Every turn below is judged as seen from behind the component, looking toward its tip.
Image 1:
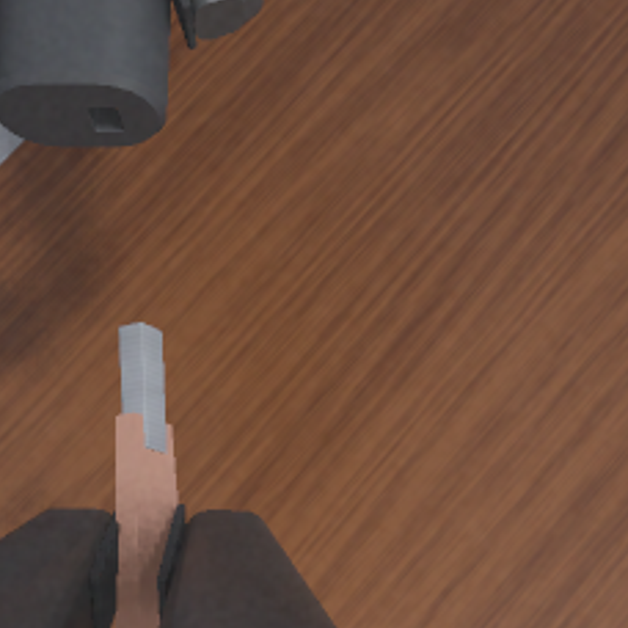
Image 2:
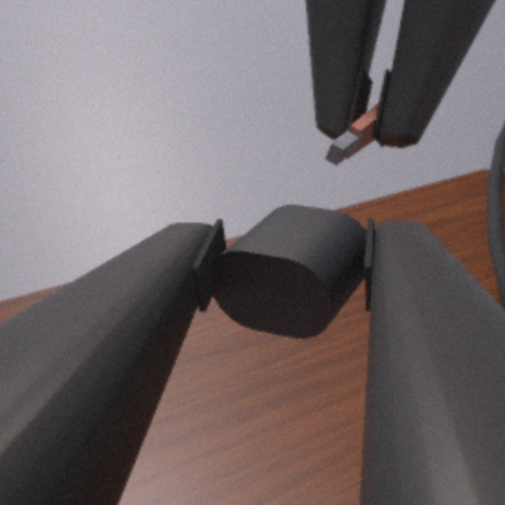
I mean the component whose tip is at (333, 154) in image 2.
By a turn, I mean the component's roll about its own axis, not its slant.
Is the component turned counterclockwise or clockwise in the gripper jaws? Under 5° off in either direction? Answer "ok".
counterclockwise
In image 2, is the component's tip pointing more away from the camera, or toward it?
toward
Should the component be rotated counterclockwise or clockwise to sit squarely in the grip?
clockwise
